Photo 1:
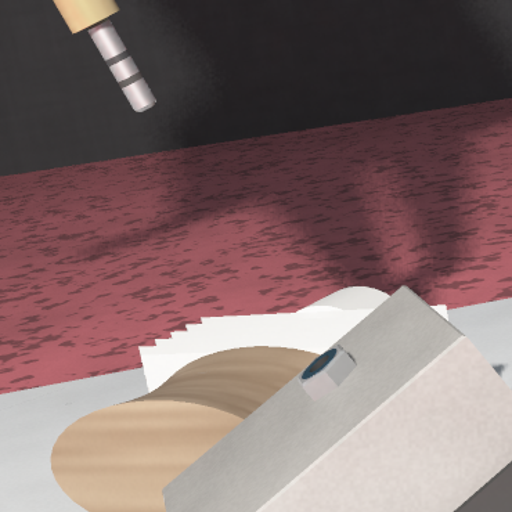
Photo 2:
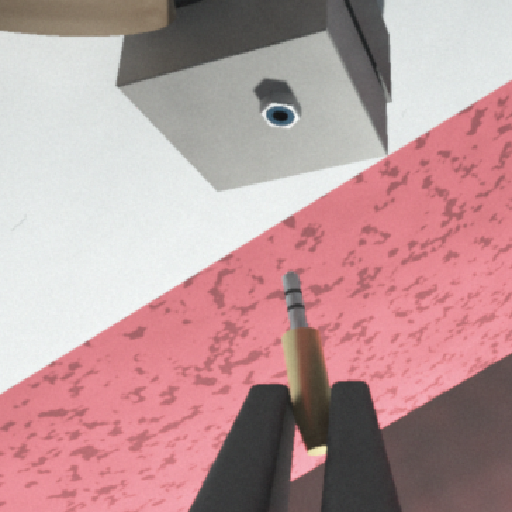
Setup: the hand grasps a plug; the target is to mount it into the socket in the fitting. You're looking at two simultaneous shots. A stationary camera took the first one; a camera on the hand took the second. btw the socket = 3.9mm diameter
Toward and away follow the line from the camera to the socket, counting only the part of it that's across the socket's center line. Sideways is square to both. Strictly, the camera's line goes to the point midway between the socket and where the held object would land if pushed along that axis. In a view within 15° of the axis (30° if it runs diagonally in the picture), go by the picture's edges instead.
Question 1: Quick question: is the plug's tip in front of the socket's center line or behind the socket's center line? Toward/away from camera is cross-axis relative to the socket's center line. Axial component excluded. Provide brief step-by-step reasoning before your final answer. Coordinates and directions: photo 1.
Photo 1: leading end at [147, 108], socket at [319, 364]
Photo 2: leading end at [290, 275], socket at [280, 116]
Let g be the gap along the axis, d the offset away from photo 1's camera, and s the offset to the right in photo 1
s ≈ 5.9 mm
In photo 1 it looks 44.6 mm out along the axis: 0.97 g + 0.25 d = 44.6
In photo 2 it looks 30.1 mm out along the axis: 0.76 g - 0.57 d - 0.31 s = 30.1
Solving: g = 45.0 mm, d = 3.9 mm
So: Behind
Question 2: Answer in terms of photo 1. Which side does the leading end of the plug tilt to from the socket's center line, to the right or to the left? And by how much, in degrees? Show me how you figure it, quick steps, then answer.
Leading end at [147, 108]
10 mm back along its center line: [111, 46]
If it were straight, that would be at [99, 54]
The difference has a component of 13.3 px to the right
At about 6.97 px/mm, that's 13.3 / 6.97 = 1.9 mm
Its tail end leans asin(1.9 / 10) = 11° that way, so its leading end points to the left
So: Left, 11 degrees
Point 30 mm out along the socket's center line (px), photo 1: [187, 215]
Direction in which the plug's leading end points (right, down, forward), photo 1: [0.43, 0.84, 0.33]
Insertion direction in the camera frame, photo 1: [0.58, 0.73, 0.36]
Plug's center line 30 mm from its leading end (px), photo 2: [314, 413]
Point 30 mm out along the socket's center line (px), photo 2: [275, 225]
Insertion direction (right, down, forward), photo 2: [-0.03, -0.93, 0.38]
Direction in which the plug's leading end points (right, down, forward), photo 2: [-0.22, -0.88, 0.42]
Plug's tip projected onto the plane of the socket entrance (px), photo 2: [295, 98]
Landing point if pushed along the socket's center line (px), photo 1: [344, 334]
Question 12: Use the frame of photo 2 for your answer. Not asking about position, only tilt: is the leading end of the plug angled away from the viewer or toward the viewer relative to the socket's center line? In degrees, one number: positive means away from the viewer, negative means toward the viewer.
5
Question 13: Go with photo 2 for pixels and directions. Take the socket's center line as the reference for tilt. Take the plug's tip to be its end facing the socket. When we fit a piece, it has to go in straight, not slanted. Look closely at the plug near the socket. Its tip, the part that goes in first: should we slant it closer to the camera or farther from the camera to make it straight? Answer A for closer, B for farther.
A
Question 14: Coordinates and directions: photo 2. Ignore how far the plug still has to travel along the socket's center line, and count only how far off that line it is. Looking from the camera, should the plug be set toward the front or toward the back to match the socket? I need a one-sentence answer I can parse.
It should be set toward the back.
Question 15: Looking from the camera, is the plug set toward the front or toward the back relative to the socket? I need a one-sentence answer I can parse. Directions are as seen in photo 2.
It is set toward the front.
